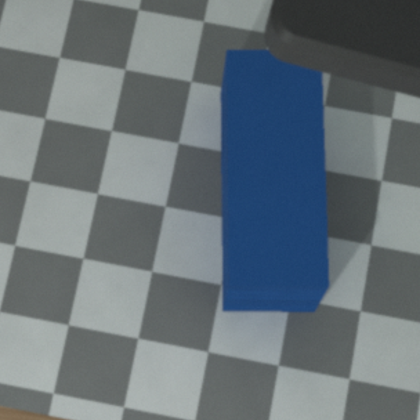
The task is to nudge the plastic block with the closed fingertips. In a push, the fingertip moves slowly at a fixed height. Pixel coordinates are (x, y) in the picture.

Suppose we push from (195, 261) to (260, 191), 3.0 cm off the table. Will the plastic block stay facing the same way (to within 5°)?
No.
